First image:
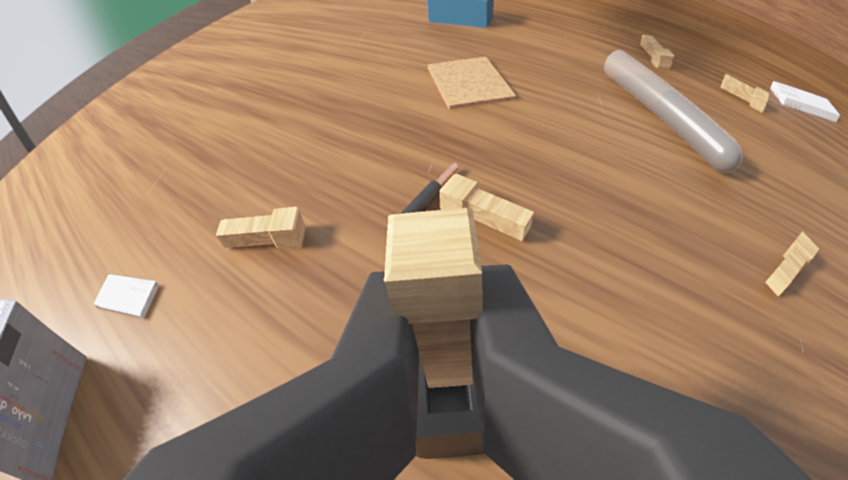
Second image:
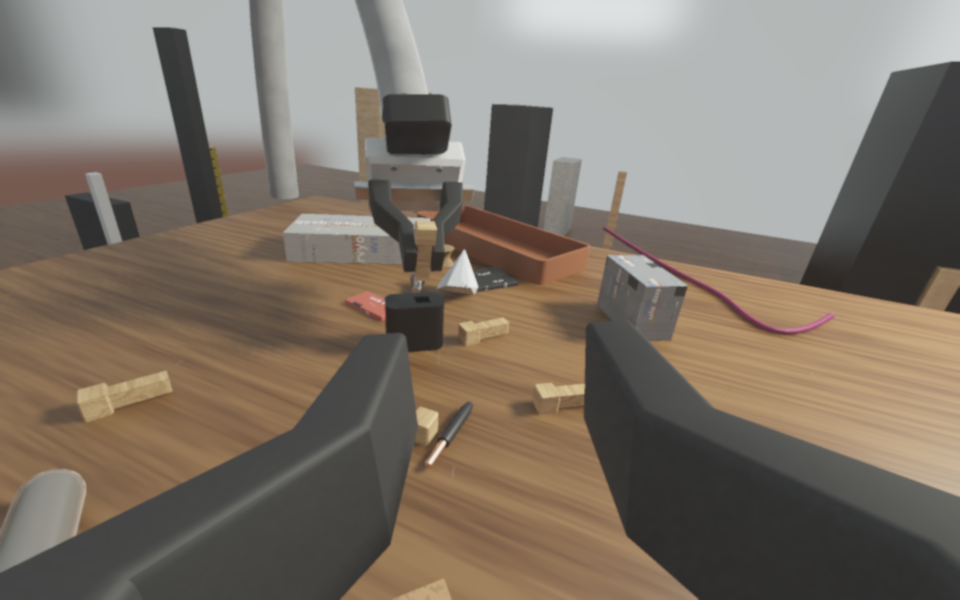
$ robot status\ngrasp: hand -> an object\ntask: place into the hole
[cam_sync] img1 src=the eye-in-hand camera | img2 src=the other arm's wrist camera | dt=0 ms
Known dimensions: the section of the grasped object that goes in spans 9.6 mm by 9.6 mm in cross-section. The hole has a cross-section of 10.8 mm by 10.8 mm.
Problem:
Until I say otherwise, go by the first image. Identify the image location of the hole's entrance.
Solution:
(447, 391)
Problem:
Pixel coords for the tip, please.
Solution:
(449, 366)
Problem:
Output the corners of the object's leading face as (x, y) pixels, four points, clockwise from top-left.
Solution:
(427, 349), (469, 346), (472, 384), (428, 387)
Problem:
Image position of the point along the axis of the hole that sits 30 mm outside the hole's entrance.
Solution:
(445, 344)
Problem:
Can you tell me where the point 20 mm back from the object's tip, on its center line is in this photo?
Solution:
(442, 318)
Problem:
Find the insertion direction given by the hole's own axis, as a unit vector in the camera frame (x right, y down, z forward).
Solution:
[0.06, 0.63, 0.78]
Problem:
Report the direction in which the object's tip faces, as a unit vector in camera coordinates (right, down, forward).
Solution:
[0.11, 0.70, 0.71]
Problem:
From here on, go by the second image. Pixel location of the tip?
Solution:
(421, 277)
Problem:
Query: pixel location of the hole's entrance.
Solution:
(422, 299)
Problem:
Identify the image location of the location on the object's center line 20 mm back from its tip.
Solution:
(423, 252)
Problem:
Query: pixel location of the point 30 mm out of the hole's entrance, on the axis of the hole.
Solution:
(422, 261)
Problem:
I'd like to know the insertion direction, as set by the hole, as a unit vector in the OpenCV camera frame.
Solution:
[-0.07, 0.90, 0.43]
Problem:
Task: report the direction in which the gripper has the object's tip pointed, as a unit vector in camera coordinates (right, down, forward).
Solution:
[-0.14, 0.85, 0.50]
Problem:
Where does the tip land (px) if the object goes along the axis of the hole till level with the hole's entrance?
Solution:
(421, 299)
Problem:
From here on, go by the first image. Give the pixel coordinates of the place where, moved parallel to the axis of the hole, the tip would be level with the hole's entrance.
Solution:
(450, 390)
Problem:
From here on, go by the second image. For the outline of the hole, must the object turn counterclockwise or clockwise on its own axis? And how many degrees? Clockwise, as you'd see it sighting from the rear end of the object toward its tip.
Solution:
2° counterclockwise
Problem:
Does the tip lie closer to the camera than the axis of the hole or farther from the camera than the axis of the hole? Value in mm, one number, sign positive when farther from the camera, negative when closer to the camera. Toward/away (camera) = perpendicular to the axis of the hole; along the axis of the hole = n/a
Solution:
-0.2
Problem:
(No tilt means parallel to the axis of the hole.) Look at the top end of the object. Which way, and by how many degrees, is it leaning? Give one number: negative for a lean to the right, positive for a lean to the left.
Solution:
-3°
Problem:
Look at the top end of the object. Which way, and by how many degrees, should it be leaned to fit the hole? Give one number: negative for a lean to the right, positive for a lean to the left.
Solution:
+3°
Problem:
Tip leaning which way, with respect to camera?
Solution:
Away from the camera.
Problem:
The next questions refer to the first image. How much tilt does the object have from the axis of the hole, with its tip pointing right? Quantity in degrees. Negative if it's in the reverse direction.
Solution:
3
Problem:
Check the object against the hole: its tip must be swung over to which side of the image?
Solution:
Left
